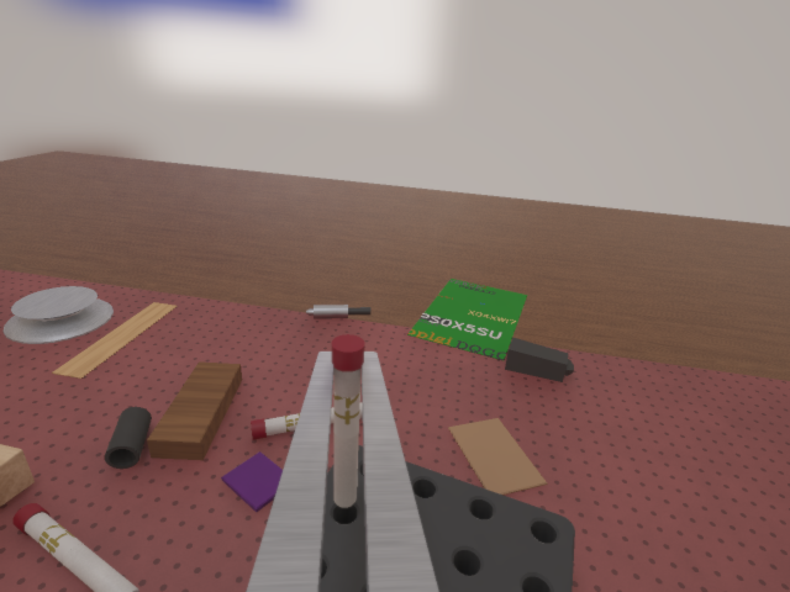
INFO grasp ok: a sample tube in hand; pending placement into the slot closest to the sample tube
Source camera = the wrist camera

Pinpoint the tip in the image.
[345, 499]
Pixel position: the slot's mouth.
[345, 511]
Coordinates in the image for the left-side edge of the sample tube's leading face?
[334, 499]
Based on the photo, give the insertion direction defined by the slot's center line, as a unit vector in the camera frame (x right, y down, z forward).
[-0.06, 0.89, 0.44]
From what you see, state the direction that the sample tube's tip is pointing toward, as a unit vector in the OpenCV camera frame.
[-0.06, 0.90, 0.44]
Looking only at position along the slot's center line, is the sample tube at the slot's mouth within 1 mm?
No
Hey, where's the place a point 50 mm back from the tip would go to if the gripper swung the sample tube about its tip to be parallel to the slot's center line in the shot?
[347, 403]
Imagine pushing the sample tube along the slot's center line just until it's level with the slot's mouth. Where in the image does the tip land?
[344, 508]
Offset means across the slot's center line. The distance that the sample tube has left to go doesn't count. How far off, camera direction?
1.7 mm too far from the camera.
